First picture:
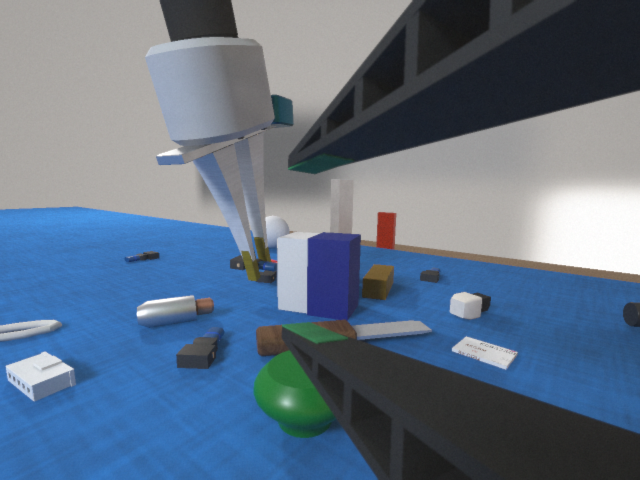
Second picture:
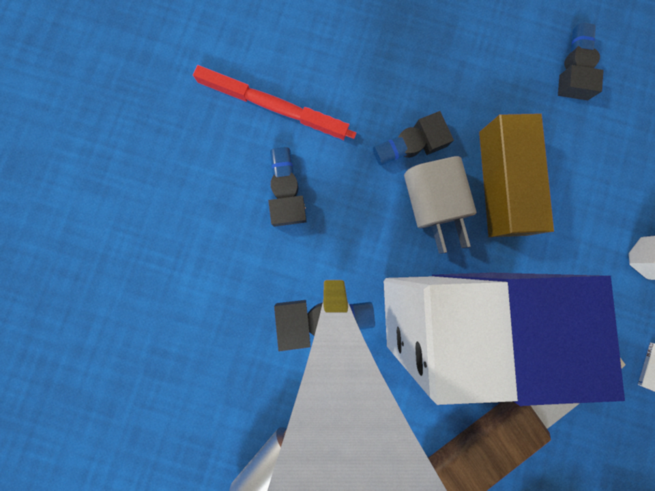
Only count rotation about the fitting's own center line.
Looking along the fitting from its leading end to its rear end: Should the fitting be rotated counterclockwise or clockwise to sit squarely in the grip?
Counterclockwise
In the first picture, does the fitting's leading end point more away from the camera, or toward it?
Toward
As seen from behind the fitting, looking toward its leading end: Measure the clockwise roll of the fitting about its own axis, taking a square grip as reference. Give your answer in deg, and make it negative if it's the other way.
-17
